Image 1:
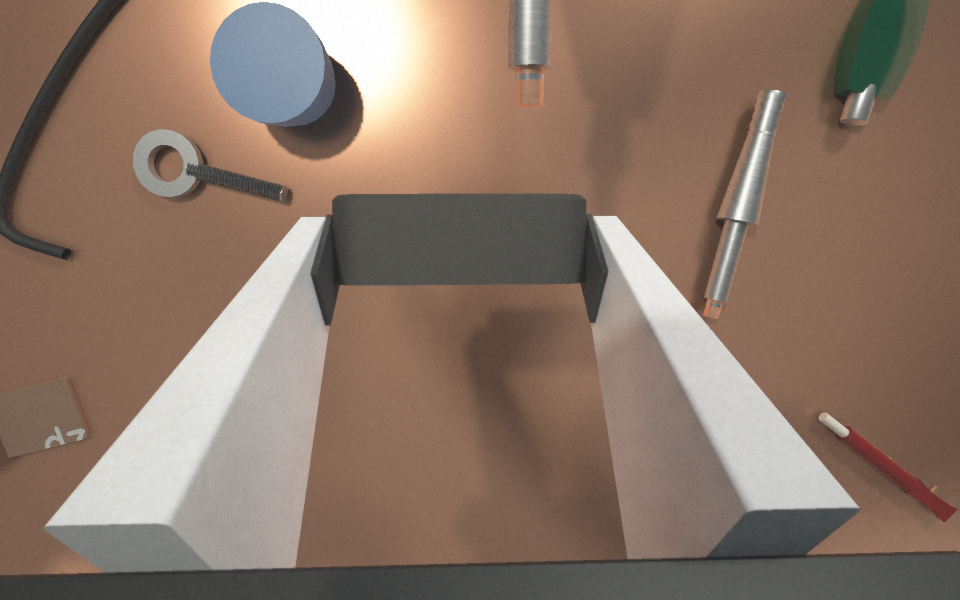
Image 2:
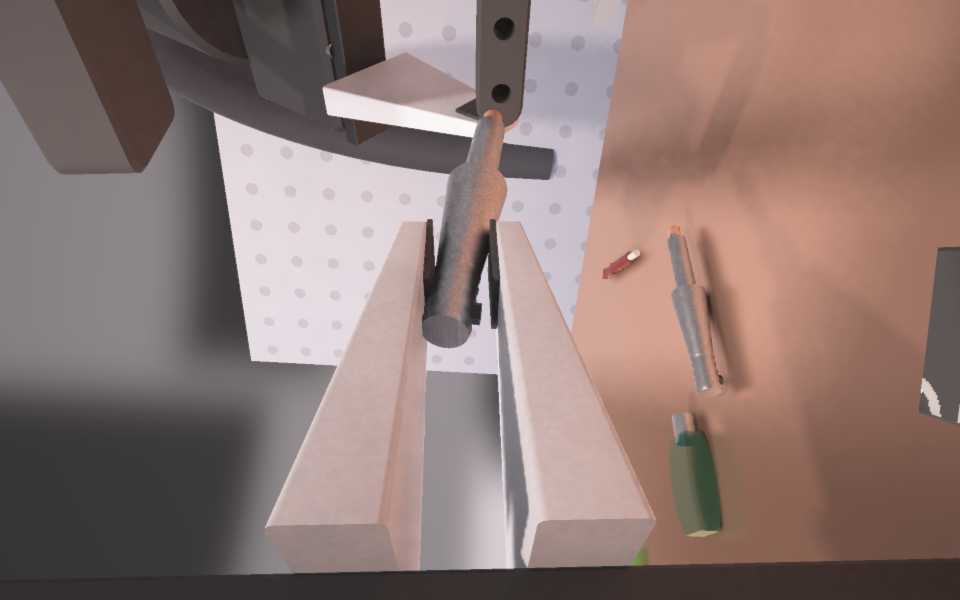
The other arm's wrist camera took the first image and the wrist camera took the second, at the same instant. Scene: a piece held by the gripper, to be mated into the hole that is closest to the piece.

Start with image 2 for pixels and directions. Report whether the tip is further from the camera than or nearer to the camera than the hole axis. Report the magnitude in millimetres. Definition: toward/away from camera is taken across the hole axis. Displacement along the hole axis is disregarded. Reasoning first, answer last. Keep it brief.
Image 2: tip at (492, 118), hole at (501, 93)
Image 1: tip at (528, 105), hole at (528, 196)
Let g be the gap along the axis, d the offset away from image 2's camera, and s the offset to the right in image 2
s ≈ -3.0 mm
In image 2 it looks 5.6 mm out along the axis: 0.41 g + 0.91 d + 0.02 s = 5.6
In image 1 it looks 16.0 mm out along the axis: 1.0 g - 0.02 d - 0.08 s = 16.0
Solving: g = 15.7 mm, d = -0.9 mm
Answer: nearer, 0.9 mm
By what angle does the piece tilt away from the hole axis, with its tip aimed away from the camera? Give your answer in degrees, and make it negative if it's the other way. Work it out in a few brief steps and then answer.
Tip at (492, 118)
50 mm back along its center line: (466, 234)
If it were straight, that would be at (504, 237)
The difference has a component of 5.7 px nearer to the camera
At about 4.06 px/mm, that's 5.7 / 4.06 = 1.4 mm
Its rear end leans asin(1.4 / 50) = 2° that way, so its tip points further from the camera
Answer: 2
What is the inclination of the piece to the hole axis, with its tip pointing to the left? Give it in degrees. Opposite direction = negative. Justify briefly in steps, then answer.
Tip at (492, 118)
50 mm back along its center line: (466, 234)
If it were straight, that would be at (504, 237)
The difference has a component of 37.0 px to the left
At about 5.11 px/mm, that's 37.0 / 5.11 = 7.2 mm
Its rear end leans asin(7.2 / 50) = 8° that way, so its tip points to the right
Answer: -8
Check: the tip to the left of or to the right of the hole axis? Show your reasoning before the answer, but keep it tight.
Tip at (492, 118), hole at (501, 93)
Gap along the axis ≈ 15.8 mm
Pushed straight in, it lands at (490, 92)
Its miss has a component of 10.8 px to the left
Scale that way ≈ 3.54 px/mm
Offset = 10.8 / 3.54 = 3.1 mm
Answer: left
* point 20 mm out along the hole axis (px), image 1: (528, 86)
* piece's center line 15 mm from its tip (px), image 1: (530, 13)
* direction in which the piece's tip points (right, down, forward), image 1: [0.01, 0.97, 0.25]
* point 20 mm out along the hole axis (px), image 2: (505, 127)
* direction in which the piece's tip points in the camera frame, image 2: [0.12, -0.69, 0.71]
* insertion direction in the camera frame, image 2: [-0.03, -0.70, 0.71]
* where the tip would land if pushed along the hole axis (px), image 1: (528, 195)
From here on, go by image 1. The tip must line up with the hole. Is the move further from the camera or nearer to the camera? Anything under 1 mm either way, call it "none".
further
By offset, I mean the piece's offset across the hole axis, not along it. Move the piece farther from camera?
Yes
